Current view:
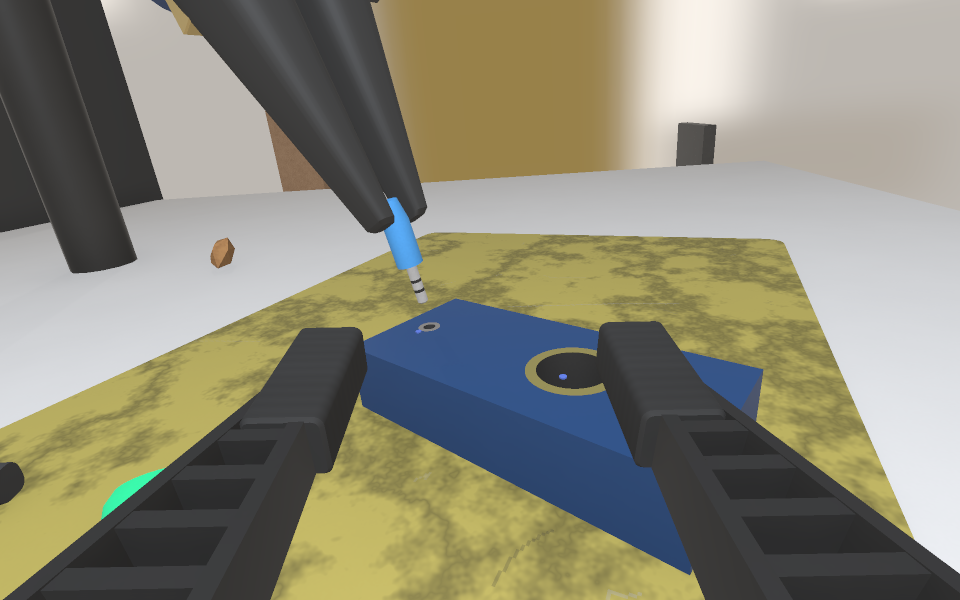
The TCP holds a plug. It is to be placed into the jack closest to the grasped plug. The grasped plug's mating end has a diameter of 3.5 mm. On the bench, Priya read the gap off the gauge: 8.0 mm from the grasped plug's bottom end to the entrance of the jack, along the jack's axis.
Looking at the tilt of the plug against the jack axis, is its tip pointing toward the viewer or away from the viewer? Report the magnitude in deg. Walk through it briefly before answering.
If it were straight, the plug would be seen about 70° from end-on
It's seen about 69° from end-on
Its tail end leans 70 - 69 = 1° toward the viewer, so its tip points away from the viewer
Final answer: 1° away
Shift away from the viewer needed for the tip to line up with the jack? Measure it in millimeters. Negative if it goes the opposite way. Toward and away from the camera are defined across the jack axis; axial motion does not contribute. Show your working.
Tip at (423, 302), jack at (429, 326)
Gap along the axis ≈ 8.0 mm
Pushed straight in, it lands at (426, 323)
Its miss has a component of 3.2 px away from the viewer
Scale that way ≈ 1.15 px/mm
Offset = 3.2 / 1.15 = 2.8 mm
Final answer: -2.8
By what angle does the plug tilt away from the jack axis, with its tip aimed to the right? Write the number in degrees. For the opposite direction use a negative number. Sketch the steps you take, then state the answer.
Tip at (423, 302)
30 mm back along its center line: (393, 216)
If it were straight, that would be at (411, 212)
The difference has a component of 18.2 px to the left
At about 3.24 px/mm, that's 18.2 / 3.24 = 5.6 mm
Its tail end leans asin(5.6 / 30) = 11° that way, so its tip points to the right
Final answer: 11
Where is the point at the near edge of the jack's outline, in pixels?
(429, 329)
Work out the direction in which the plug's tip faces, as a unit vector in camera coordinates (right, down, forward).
[0.26, 0.88, 0.39]
